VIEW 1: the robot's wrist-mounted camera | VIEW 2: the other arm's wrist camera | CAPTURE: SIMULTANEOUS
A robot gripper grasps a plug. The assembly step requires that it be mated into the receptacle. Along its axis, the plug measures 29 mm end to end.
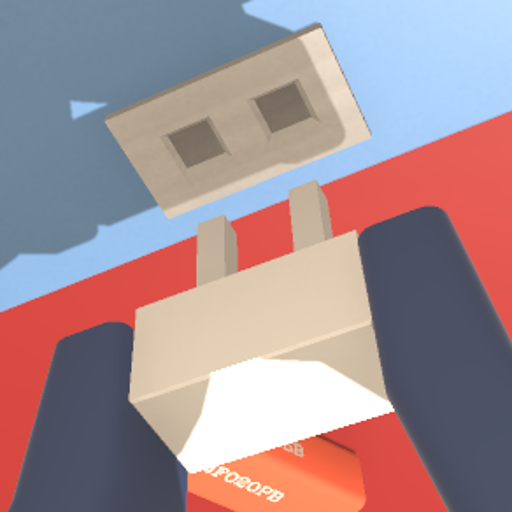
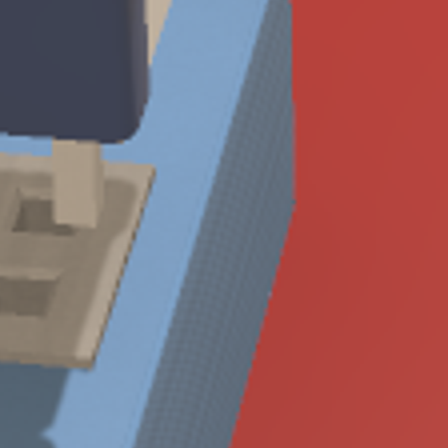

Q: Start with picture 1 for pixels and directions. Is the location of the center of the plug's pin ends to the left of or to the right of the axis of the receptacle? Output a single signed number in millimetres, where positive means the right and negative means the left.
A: 2.0
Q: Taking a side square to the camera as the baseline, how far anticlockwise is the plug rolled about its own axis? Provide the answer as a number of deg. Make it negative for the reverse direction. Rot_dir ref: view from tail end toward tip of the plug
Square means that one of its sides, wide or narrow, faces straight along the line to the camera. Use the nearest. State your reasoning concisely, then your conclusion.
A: Across its tip, its midline runs from x=203, y=234 to x=321, y=190
Square to the camera, that would run from x=197, y=216 to x=326, y=208
So it's rolled about 21° anticlockwise
Answer: 21
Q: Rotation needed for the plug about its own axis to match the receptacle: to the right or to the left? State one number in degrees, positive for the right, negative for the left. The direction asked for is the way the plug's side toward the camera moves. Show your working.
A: Across its tip, its midline runs from x=203, y=234 to x=321, y=190
Matched to the receptacle, that would run from x=203, y=234 to x=321, y=190
So it's rolled about 0°
Answer: 0
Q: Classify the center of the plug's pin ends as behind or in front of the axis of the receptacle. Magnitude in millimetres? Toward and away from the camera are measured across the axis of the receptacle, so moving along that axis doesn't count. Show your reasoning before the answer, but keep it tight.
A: Picture 1: tip at x=261, y=212, receptacle at x=239, y=129
Picture 2: tip at x=93, y=171, receptacle at x=32, y=250
Let g be the gap along the axis, d the offset away from picture 1's camera, and s the offset to the right in picture 1
s ≈ 2.0 mm
In picture 1 it looks 10.1 mm out along the axis: 0.53 g + 0.85 d - 0.01 s = 10.1
In picture 2 it looks 6.5 mm out along the axis: 0.8 g - 0.36 d + 0.48 s = 6.5
Solving: g = 9.6 mm, d = 5.9 mm
Answer: behind, 5.9 mm
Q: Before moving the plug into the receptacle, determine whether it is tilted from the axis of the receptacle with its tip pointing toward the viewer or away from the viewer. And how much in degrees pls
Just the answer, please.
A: toward, 2°
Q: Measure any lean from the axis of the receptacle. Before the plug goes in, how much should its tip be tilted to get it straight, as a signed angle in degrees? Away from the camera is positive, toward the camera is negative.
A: +2°
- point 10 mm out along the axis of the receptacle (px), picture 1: x=242, y=175
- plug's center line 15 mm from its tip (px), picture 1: x=267, y=300
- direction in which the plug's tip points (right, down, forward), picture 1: [-0.02, -0.62, 0.79]
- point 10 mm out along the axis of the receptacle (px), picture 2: x=24, y=160
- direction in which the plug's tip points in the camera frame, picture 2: [0.01, 0.75, 0.66]
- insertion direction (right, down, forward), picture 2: [0.04, 0.77, 0.64]
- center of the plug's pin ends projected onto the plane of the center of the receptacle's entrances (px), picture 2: x=99, y=258
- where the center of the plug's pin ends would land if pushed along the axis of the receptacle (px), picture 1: x=258, y=167
